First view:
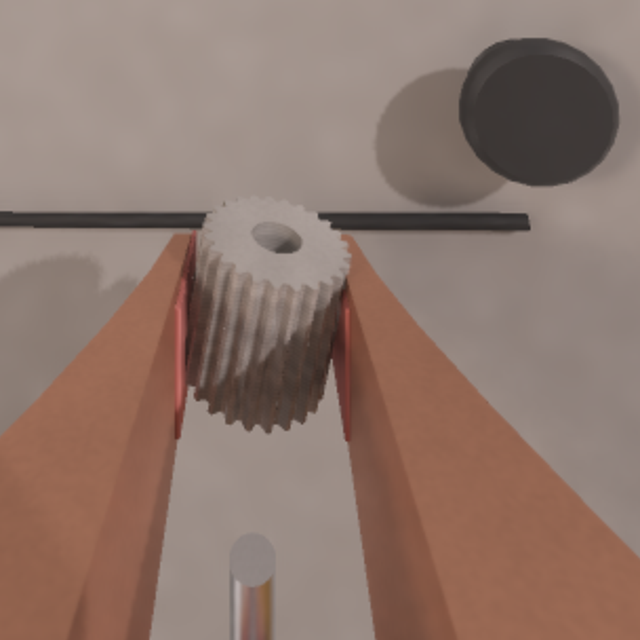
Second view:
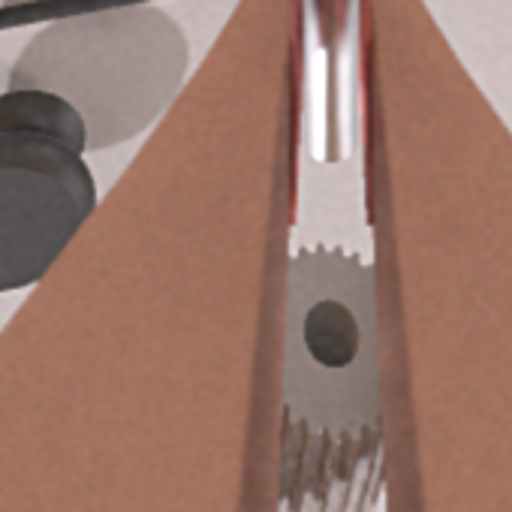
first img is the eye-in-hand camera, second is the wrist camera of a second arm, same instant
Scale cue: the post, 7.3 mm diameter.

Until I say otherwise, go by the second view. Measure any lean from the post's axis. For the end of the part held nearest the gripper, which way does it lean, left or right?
left
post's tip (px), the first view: (252, 558)
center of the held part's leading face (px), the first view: (252, 363)
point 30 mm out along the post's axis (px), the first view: (252, 373)
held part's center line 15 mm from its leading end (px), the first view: (270, 269)
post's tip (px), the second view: (331, 134)
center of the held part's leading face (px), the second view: (331, 333)
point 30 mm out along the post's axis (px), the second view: (331, 322)
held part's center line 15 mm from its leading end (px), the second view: (311, 417)
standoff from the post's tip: 32 mm
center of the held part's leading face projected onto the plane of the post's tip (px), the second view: (331, 135)
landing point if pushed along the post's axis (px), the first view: (252, 559)
